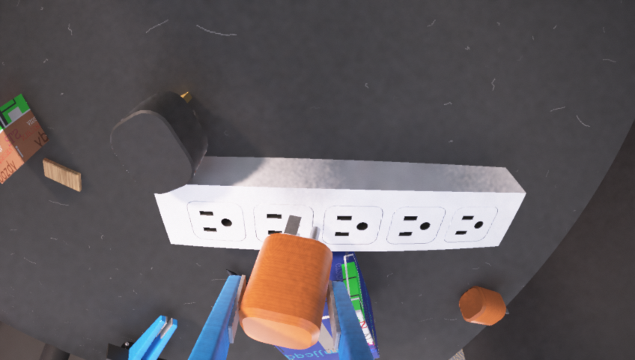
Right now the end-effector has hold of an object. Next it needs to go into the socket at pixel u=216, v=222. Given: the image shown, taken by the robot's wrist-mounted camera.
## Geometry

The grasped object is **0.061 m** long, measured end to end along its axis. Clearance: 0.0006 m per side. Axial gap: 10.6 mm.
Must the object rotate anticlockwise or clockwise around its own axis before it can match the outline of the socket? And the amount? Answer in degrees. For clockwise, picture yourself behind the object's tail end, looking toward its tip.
anticlockwise, 3 degrees
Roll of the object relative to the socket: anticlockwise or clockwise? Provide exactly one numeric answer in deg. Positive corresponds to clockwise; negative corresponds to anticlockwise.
3
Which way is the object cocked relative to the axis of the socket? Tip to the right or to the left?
right
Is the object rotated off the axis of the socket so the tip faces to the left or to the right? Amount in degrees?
right, 10 degrees
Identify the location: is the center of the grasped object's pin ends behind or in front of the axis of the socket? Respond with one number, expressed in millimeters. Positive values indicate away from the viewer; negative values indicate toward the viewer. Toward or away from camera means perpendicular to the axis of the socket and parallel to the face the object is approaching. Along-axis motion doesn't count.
-18.7
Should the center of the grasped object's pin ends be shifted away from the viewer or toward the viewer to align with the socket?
away
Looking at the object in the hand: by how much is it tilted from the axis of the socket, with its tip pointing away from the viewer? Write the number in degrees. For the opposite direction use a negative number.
-5
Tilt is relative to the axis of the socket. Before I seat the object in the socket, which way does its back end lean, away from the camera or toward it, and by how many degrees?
Away from the camera, by 5 degrees.
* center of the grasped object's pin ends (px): (304, 226)
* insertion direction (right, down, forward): [-0.03, -0.58, 0.81]
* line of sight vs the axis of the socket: 46 degrees
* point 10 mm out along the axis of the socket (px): (212, 234)
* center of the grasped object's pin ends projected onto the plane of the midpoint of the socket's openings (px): (304, 213)
